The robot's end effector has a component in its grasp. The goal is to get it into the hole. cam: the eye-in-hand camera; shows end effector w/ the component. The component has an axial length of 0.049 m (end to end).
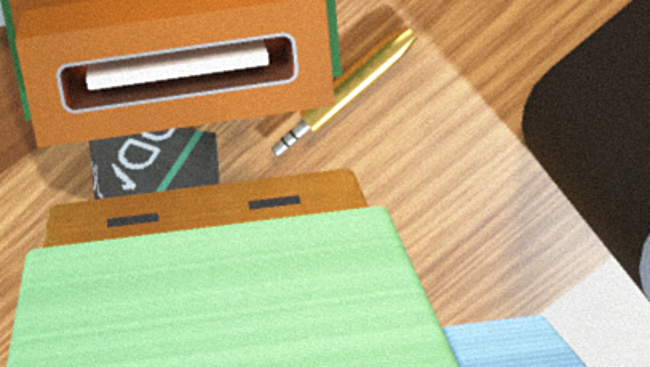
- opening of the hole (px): [177, 73]
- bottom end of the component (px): [203, 210]
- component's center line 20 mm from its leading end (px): [218, 329]
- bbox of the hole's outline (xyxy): [58, 34, 295, 111]
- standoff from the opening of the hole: 38 mm
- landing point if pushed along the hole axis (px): [185, 69]
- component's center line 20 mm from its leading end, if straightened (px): [218, 329]
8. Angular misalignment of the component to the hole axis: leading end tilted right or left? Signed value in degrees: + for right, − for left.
0.0
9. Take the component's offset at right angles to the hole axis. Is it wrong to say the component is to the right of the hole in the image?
No
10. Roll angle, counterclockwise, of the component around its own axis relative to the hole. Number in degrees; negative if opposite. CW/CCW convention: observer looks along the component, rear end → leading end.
-1.0
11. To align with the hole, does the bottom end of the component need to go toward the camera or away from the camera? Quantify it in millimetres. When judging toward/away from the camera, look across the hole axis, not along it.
away, 1 mm
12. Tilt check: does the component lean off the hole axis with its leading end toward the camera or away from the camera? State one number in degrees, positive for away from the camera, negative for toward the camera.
0.0
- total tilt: 0.0°
